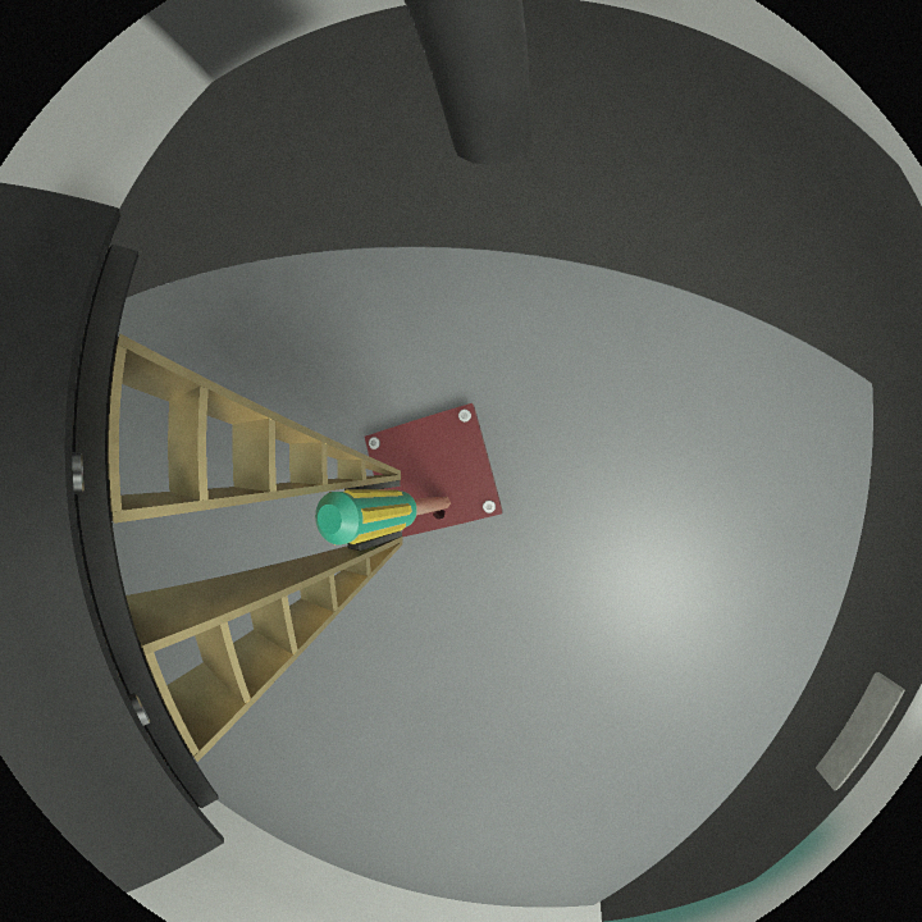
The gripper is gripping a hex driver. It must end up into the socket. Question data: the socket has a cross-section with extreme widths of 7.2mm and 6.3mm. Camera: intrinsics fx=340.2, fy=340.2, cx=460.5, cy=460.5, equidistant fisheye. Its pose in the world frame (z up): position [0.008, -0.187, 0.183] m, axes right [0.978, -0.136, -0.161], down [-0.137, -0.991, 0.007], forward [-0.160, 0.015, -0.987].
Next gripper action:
Swing the hex driver's tail end 4° right and 5° down in the image, pivoting on its tip. Twist it 15° counterclockwise, as seen from its tail end. Move the hex driver 4 mm left and 6 mm down in the image. Then slide it straight in.
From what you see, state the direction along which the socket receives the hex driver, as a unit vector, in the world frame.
[0.00, 0.00, -1.00]
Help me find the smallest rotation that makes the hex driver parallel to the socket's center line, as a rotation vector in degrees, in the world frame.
[5, 3, 0]
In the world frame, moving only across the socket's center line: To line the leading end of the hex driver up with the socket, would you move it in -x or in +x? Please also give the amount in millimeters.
-x, 4 mm
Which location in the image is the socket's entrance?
(439, 513)
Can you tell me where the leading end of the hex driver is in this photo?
(445, 502)
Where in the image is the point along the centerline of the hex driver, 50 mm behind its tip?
(409, 507)
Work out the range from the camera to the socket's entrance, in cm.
18.1 cm
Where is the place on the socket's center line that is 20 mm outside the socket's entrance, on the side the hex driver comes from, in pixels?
(429, 519)
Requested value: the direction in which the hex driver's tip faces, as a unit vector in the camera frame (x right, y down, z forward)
[0.22, 0.07, 0.97]
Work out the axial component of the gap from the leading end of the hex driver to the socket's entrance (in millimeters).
2 mm
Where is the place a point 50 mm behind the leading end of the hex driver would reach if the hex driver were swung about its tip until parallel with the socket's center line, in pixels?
(417, 518)
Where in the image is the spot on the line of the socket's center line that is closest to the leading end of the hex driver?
(438, 513)
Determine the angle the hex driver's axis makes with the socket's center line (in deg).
6°
